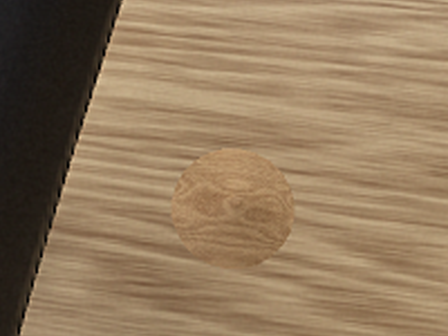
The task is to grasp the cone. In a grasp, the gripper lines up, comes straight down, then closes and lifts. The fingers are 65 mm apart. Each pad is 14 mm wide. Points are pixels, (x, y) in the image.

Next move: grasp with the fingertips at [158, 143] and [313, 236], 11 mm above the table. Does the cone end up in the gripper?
No
